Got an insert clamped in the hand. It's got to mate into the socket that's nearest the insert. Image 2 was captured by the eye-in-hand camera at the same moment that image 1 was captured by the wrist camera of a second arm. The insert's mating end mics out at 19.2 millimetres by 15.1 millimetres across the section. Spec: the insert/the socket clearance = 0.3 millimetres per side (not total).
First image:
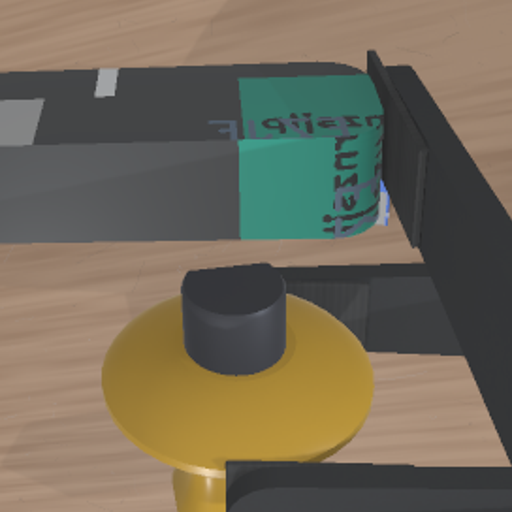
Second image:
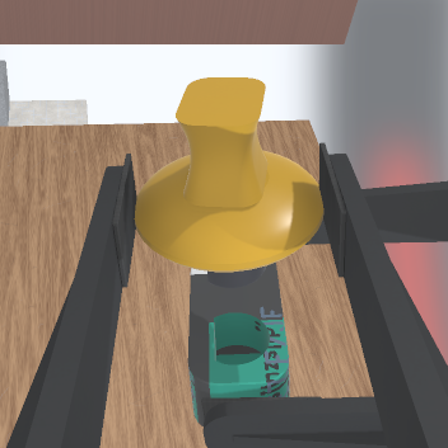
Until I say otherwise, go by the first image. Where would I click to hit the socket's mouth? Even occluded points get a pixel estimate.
(278, 192)
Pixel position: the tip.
(233, 283)
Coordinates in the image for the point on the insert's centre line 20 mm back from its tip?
(235, 368)
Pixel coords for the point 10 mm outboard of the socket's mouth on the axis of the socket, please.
(278, 240)
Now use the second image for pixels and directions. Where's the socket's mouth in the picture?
(234, 337)
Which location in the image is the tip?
(232, 265)
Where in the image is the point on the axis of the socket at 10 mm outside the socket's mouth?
(232, 311)
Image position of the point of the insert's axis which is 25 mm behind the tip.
(227, 191)
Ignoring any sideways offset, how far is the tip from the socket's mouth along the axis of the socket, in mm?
19.0 mm
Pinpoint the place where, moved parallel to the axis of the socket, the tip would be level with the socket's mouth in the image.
(235, 316)
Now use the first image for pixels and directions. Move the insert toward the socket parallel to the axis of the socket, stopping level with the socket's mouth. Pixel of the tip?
(231, 195)
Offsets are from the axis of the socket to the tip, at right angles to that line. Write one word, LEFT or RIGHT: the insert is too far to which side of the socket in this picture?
LEFT
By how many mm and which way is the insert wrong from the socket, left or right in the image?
8.2 mm left
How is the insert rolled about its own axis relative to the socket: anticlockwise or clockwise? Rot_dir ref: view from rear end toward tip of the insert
Clockwise
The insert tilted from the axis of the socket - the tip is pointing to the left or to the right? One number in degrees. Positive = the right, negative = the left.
0
